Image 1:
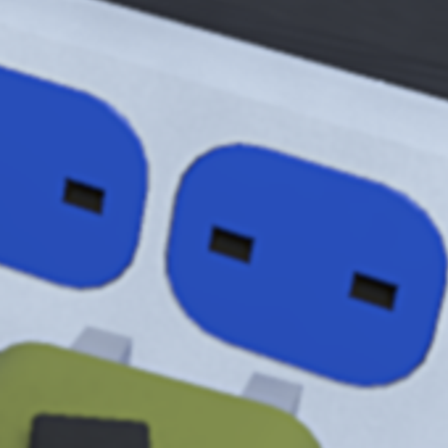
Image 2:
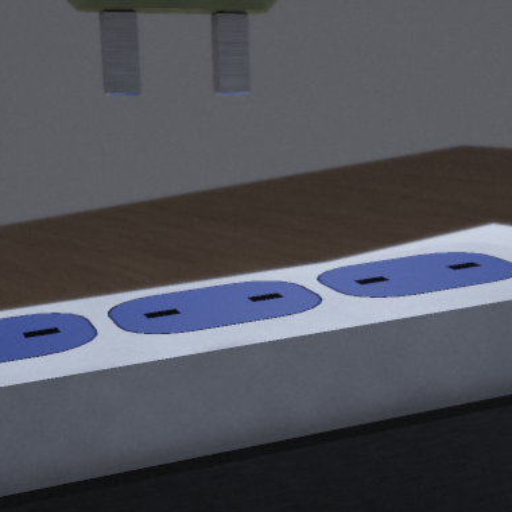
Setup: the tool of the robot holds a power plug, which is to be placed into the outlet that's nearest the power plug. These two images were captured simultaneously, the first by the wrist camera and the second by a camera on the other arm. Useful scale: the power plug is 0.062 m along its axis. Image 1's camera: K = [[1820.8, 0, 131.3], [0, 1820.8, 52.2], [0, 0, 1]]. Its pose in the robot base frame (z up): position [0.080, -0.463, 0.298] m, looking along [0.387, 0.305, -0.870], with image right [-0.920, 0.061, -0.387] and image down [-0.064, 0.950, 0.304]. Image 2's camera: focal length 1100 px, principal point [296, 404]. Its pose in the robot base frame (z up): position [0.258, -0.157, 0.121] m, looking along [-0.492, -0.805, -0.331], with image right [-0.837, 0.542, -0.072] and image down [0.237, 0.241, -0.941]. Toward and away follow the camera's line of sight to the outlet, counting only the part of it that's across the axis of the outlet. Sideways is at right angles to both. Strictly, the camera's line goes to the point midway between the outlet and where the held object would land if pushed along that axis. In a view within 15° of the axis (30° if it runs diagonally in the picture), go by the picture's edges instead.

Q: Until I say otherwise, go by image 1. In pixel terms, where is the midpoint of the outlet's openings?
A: [301, 267]
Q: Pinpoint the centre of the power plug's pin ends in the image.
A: [192, 367]
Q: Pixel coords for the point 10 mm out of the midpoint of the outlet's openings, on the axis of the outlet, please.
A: [279, 296]
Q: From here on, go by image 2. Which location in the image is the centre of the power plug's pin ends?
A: [178, 95]
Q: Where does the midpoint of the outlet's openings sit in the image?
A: [214, 305]
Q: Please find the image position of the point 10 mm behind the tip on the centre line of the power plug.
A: [175, 41]
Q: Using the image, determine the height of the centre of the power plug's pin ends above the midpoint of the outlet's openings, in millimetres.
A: 41
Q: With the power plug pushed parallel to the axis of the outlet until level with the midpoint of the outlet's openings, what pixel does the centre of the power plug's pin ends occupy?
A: [199, 302]
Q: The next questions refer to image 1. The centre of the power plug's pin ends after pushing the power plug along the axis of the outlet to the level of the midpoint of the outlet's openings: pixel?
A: [294, 237]
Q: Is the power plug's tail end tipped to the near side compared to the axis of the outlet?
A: yes
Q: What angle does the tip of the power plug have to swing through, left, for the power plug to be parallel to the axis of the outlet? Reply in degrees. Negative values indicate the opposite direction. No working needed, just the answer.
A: -3
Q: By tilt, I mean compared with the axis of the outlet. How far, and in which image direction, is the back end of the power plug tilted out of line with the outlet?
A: 3° to the right
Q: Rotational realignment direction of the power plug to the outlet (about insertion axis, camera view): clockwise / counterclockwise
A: clockwise
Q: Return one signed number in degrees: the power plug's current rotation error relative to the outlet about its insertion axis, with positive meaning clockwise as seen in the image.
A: -2
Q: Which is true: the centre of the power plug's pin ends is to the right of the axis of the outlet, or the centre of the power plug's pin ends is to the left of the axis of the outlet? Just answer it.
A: left
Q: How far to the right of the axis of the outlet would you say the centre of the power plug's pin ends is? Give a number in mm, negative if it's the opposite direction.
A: -3
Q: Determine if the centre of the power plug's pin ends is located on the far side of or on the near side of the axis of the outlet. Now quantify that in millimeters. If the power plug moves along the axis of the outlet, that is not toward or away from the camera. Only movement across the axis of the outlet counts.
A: 3 mm to the near side
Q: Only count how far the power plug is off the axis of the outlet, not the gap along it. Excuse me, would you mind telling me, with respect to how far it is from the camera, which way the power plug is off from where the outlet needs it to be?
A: Too near the camera
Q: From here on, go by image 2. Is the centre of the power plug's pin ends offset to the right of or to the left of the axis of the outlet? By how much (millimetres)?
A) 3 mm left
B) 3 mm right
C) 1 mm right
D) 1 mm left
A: A
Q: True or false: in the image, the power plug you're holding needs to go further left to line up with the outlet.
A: False
